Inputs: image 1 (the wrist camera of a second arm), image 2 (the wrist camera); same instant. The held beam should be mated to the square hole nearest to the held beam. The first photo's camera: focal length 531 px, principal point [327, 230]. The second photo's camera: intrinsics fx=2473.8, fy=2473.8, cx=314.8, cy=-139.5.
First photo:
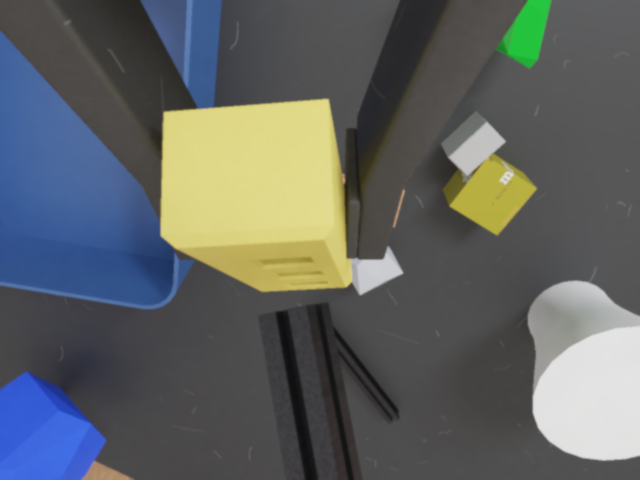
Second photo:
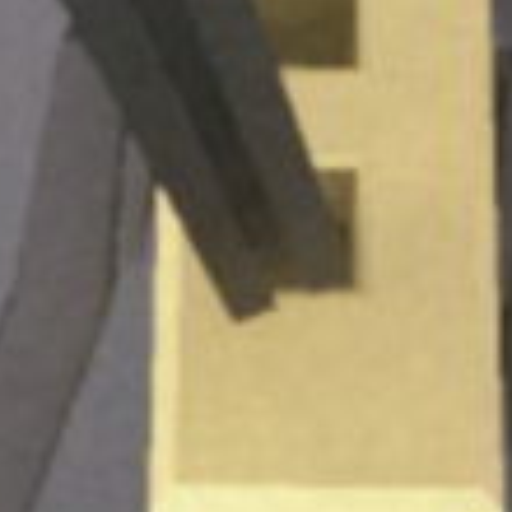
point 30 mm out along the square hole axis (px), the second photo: [304, 121]
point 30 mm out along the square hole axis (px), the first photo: [289, 421]

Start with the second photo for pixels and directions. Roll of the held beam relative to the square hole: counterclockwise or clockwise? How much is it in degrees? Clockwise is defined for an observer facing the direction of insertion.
19.6° counterclockwise
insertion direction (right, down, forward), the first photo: [-0.04, -0.97, 0.22]
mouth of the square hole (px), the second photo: [297, 225]
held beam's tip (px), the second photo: [273, 244]
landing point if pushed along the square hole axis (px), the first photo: [292, 259]
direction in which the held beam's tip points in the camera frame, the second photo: [0.12, 0.44, 0.89]
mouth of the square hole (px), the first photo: [285, 263]
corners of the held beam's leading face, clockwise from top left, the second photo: [193, 209], [312, 164], [355, 279], [233, 325]

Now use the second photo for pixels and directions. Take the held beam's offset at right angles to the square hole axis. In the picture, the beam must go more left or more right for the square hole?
More right

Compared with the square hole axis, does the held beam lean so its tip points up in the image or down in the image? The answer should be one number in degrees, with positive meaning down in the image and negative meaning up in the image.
4.0

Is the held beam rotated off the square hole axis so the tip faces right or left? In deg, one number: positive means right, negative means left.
8.2
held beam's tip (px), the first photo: [294, 308]

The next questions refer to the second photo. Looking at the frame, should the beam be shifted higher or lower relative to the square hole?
Higher
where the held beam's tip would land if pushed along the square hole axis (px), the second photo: [272, 271]
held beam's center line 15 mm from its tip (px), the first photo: [308, 389]
